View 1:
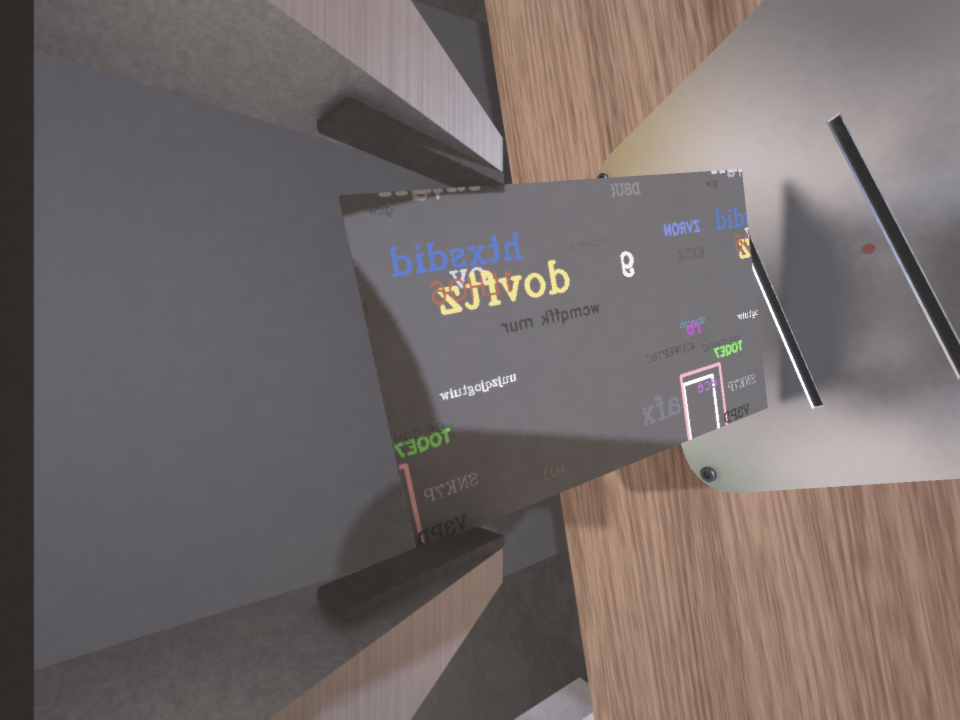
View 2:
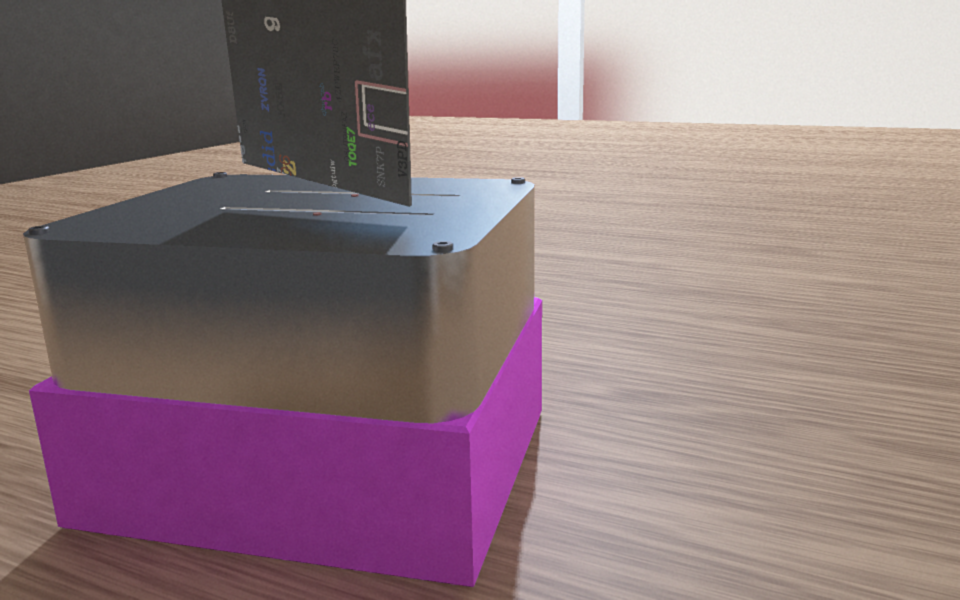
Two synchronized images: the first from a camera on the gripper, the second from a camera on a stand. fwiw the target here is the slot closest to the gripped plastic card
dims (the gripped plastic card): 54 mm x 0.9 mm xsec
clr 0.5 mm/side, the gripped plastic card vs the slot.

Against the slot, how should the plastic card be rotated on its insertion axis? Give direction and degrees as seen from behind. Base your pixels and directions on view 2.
Anticlockwise 19°
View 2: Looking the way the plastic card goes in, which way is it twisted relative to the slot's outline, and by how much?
Clockwise, 19°
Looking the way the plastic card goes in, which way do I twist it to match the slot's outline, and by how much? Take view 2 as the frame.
Counterclockwise, 19°
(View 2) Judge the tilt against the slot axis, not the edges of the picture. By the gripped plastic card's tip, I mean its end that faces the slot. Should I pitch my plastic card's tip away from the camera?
No.
